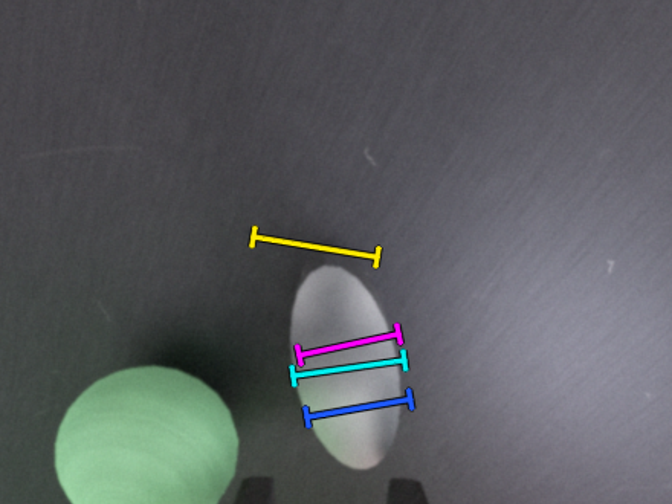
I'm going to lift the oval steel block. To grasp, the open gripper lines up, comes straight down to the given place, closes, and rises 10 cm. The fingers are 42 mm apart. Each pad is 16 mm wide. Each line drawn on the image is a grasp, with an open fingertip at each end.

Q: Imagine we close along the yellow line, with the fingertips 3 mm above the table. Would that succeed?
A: No.
